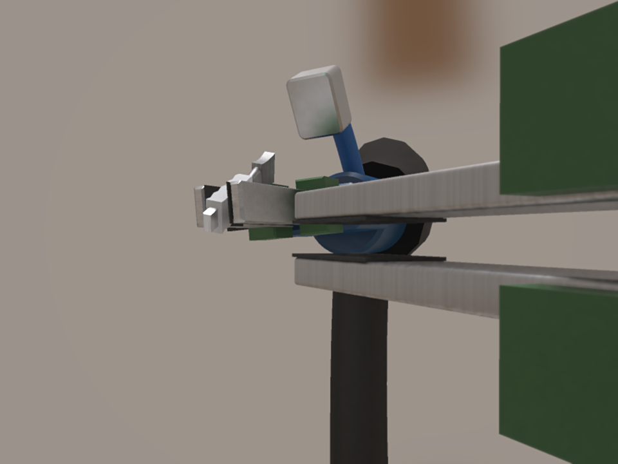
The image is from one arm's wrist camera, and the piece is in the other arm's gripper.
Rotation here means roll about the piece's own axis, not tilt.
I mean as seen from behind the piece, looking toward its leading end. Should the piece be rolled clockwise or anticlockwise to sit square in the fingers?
clockwise
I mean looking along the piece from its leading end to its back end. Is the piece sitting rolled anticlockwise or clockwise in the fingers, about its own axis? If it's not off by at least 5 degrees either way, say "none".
clockwise
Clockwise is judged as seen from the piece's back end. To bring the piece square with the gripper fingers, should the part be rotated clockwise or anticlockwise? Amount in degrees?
18 degrees clockwise
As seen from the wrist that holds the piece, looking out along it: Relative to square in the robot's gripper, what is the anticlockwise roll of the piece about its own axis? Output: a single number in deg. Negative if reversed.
18
